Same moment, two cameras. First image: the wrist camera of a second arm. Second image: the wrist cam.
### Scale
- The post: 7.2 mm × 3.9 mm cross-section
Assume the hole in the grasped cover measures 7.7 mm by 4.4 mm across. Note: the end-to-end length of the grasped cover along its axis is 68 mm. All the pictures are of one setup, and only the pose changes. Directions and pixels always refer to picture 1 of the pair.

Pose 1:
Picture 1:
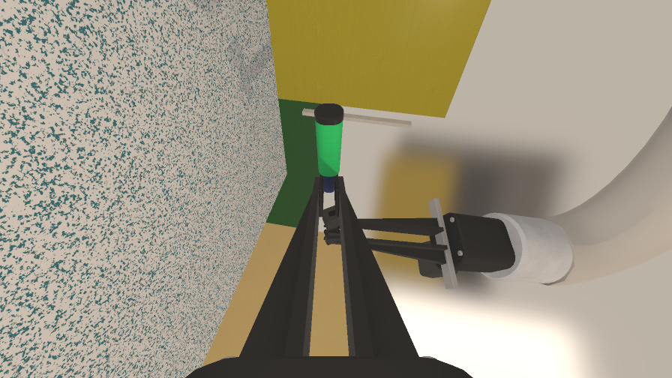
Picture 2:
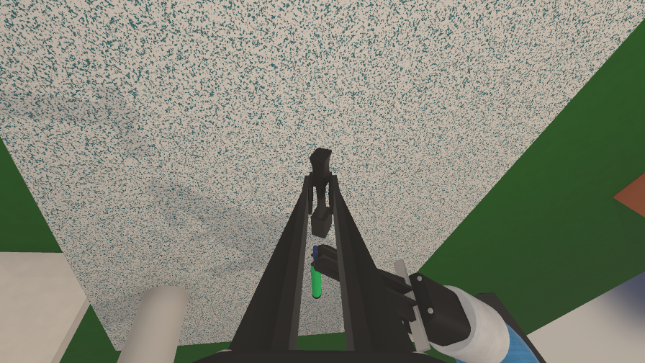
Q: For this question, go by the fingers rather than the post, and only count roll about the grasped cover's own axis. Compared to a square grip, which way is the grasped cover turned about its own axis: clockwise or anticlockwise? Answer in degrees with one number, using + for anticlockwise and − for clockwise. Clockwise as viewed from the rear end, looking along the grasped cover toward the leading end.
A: -22
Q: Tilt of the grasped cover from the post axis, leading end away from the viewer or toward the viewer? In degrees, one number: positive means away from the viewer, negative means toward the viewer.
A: 0
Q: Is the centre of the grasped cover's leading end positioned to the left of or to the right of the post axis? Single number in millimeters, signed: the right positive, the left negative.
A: 3.2
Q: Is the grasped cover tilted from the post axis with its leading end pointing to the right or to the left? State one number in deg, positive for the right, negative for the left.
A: 0

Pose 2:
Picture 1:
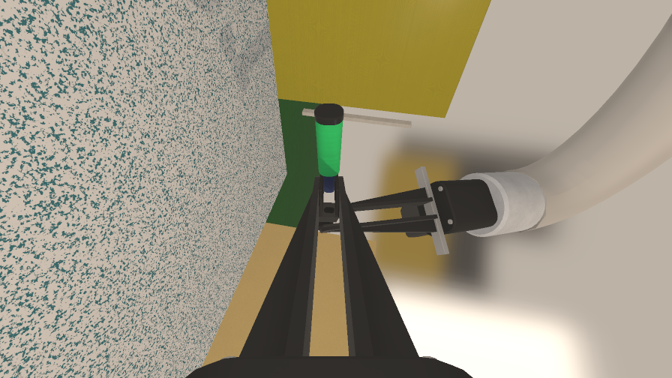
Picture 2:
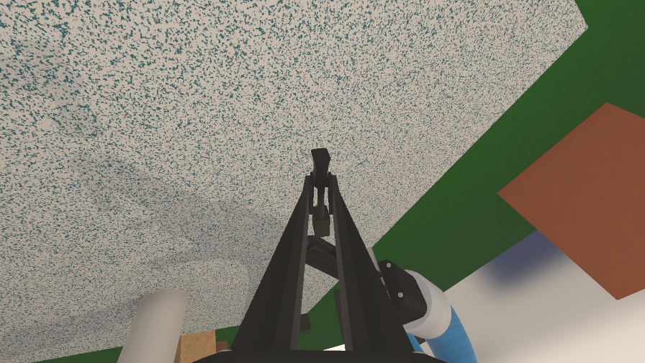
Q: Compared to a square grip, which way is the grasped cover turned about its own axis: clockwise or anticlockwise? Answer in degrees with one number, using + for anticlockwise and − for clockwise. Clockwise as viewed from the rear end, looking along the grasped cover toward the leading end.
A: 11
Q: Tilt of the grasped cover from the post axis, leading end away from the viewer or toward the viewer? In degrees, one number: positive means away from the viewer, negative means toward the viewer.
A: -11
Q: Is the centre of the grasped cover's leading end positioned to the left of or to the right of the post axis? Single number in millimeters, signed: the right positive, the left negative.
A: 0.1
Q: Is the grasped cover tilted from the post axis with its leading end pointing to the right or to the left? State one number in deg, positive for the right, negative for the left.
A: 4

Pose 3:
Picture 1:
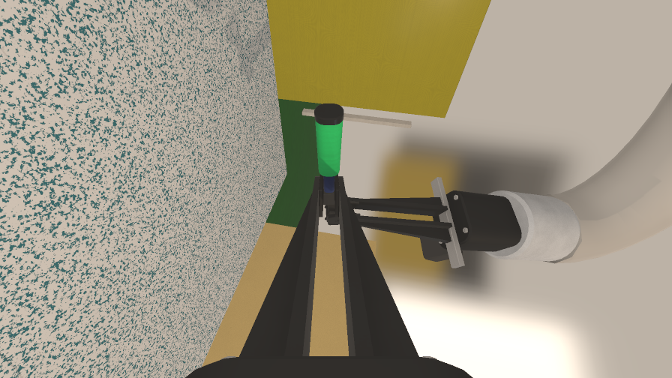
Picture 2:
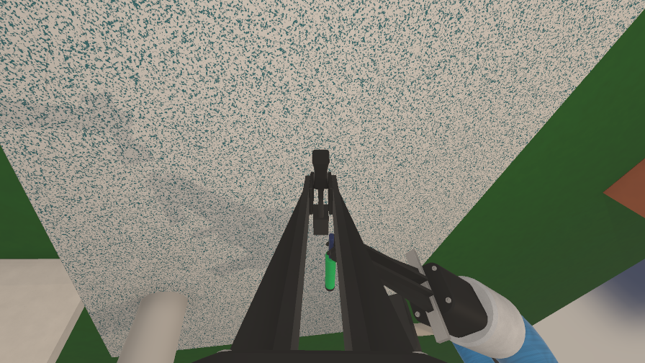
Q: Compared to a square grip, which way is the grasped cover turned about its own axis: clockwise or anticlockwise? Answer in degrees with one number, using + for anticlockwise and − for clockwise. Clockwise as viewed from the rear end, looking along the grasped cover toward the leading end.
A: 0
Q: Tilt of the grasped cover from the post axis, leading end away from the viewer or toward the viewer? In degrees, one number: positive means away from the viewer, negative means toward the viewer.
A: 0
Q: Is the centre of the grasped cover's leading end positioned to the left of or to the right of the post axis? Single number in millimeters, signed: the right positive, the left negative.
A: 1.1
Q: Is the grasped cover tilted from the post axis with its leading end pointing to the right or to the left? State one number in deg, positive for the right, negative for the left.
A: -4

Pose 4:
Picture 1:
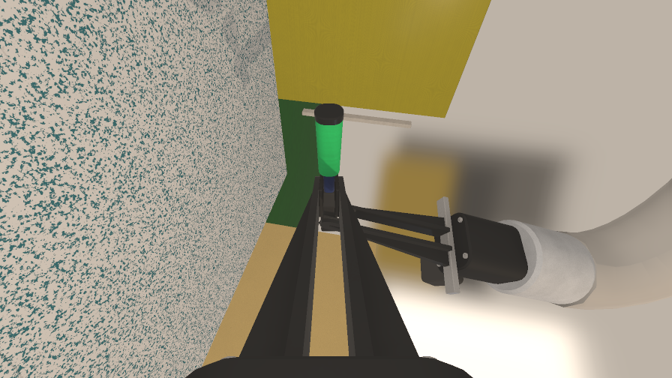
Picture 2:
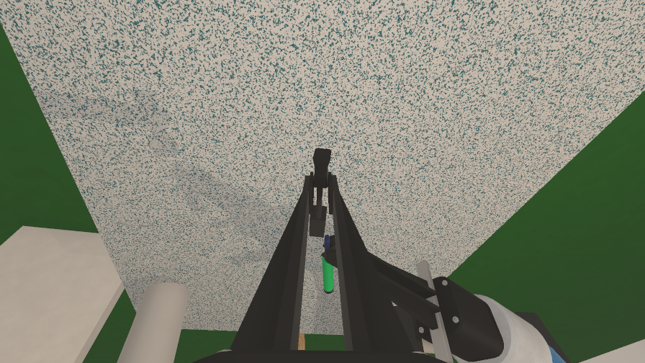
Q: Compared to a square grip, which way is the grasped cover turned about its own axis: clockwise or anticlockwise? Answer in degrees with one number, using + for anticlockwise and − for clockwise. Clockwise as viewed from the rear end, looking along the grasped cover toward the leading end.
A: -6
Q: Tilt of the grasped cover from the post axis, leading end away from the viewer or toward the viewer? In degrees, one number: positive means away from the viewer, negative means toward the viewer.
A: 5
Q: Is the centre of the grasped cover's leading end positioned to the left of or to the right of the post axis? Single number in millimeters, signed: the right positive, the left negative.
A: -0.2
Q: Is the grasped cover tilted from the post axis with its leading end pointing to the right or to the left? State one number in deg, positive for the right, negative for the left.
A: 0

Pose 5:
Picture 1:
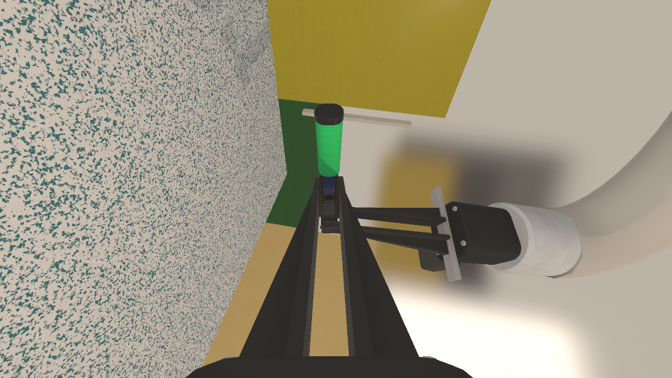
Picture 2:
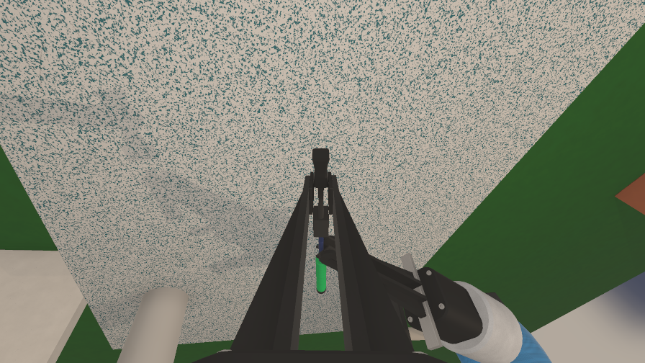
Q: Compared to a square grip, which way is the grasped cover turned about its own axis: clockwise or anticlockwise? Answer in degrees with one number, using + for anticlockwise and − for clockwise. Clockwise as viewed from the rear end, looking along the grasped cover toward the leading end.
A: 0
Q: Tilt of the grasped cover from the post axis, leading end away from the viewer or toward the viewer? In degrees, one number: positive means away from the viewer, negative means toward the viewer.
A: 0
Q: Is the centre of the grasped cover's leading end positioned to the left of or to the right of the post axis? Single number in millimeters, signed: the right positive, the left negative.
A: 0.0
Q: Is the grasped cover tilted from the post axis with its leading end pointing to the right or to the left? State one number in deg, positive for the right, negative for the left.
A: 0

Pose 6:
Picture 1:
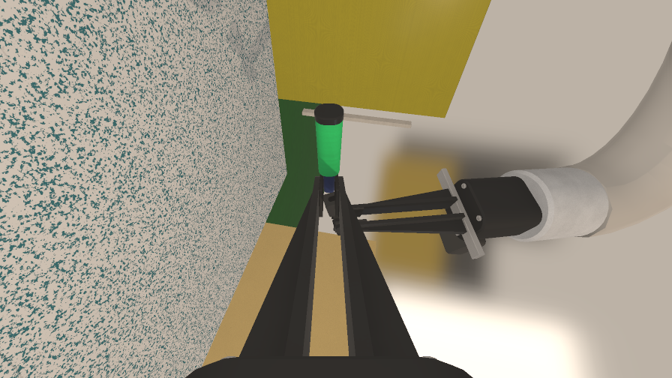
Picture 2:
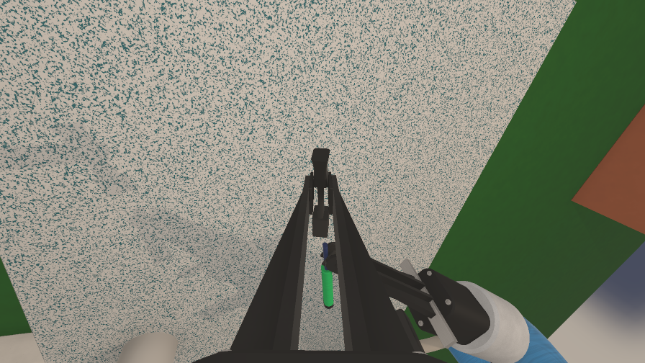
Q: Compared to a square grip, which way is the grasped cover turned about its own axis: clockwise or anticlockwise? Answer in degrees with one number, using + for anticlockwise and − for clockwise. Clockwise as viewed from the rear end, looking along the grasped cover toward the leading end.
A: -6
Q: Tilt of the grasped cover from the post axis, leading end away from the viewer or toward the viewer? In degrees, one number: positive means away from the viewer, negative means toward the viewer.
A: 1
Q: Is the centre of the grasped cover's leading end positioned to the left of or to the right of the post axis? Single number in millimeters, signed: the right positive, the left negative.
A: 2.9
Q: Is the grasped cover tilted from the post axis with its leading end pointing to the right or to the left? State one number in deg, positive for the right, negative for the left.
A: -9
